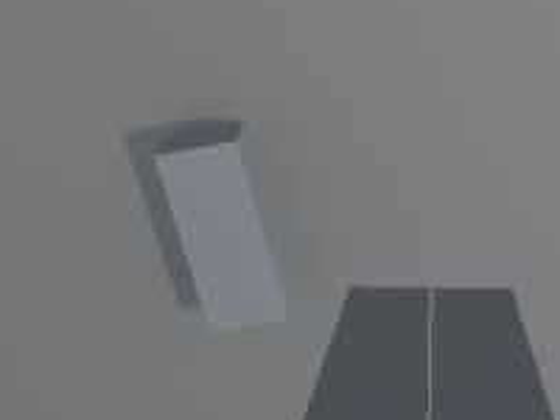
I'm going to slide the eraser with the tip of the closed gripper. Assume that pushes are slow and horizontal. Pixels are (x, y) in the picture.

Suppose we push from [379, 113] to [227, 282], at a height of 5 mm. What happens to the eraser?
It slides, and turns clockwise by about 25° (seen from above).
